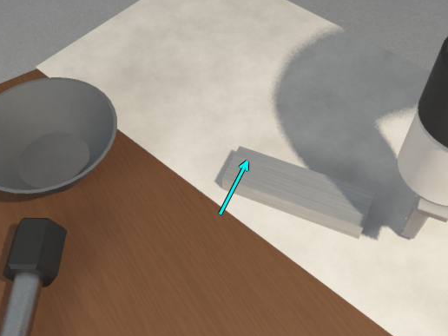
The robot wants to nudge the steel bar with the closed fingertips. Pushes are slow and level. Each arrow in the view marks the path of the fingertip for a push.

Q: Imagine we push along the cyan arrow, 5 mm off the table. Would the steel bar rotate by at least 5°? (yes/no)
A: yes
